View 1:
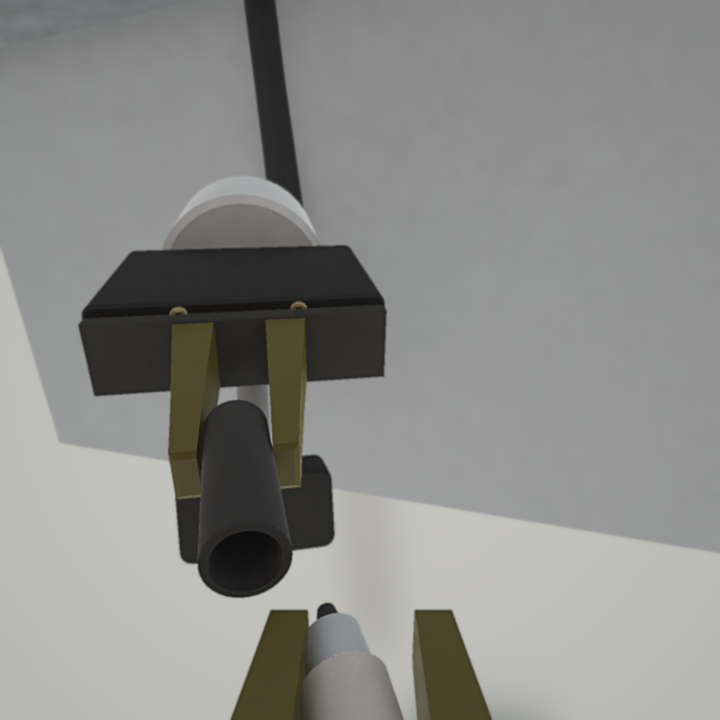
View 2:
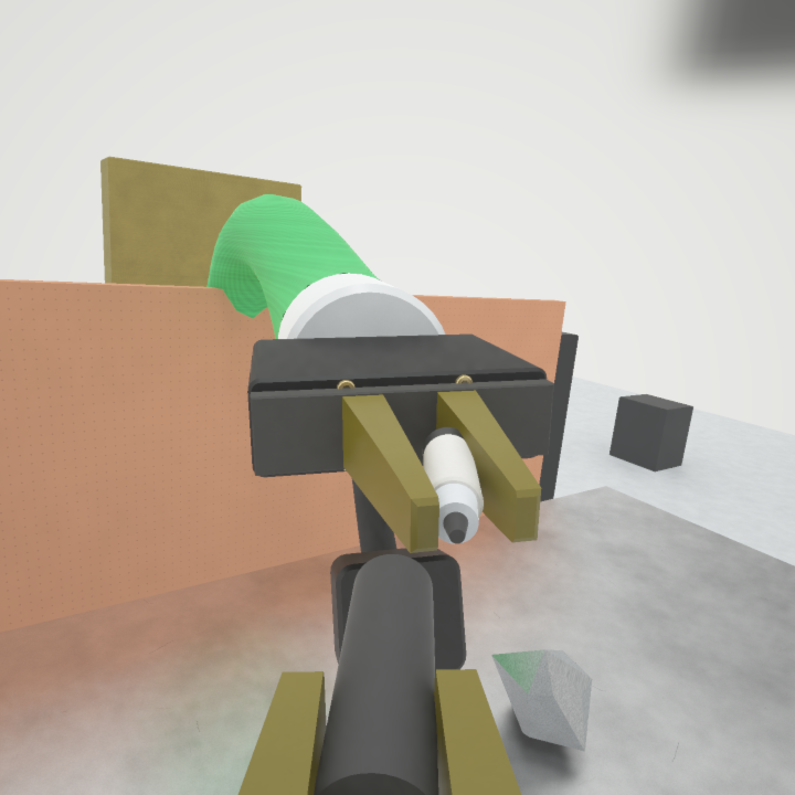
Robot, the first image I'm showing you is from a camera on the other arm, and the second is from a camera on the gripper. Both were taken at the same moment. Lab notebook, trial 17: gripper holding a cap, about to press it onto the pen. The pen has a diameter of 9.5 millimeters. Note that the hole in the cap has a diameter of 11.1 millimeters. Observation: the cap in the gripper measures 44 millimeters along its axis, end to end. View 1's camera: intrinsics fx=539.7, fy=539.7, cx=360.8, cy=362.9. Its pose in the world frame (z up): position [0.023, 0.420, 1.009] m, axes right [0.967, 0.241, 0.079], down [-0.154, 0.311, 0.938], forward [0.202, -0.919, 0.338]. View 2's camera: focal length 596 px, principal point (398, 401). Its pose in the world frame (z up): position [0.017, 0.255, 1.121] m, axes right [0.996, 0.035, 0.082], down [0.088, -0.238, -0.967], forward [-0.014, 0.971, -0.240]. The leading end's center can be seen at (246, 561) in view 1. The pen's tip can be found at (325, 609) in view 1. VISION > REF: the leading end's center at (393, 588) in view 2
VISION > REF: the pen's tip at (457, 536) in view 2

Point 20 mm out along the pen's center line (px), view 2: (464, 603)
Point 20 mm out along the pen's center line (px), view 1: (306, 529)
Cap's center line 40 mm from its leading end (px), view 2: (376, 789)
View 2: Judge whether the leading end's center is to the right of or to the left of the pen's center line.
Left
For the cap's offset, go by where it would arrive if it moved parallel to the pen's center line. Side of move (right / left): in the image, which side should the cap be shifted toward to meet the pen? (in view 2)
Right
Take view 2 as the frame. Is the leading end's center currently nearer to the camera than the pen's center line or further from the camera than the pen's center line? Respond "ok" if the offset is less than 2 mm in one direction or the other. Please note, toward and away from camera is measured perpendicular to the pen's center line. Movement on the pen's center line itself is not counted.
Further
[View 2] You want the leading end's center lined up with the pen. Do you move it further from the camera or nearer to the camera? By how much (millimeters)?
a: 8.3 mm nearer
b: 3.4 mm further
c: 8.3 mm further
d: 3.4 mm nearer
a
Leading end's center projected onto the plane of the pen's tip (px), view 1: (247, 578)
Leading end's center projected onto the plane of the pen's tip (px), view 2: (394, 577)
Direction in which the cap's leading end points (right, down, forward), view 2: [0.04, -0.27, 0.96]
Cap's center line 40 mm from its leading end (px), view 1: (236, 437)
